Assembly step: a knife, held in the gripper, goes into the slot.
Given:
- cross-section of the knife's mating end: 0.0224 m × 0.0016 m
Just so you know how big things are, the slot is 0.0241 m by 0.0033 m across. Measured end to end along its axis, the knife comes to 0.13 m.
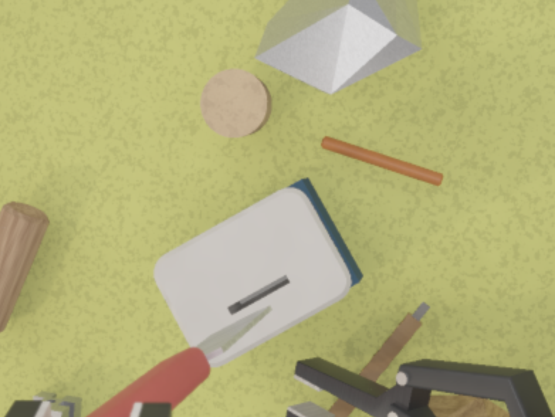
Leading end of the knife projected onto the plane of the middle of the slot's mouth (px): (253, 308)

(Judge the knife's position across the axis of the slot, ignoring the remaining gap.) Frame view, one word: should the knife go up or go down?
up

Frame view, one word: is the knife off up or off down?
down
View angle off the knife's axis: 20 degrees
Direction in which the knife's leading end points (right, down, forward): [0.22, -0.02, 0.98]

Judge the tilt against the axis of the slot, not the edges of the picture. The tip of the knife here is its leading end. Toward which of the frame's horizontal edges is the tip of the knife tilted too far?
Toward the top edge
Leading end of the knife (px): (247, 317)
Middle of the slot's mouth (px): (258, 295)
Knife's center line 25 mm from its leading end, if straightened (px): (240, 327)
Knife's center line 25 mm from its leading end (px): (225, 335)

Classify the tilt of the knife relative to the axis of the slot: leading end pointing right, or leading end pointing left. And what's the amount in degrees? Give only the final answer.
10 degrees right

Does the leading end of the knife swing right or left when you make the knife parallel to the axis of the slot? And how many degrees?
10 degrees left
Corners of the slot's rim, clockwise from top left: (226, 307), (285, 274), (290, 282), (231, 315)
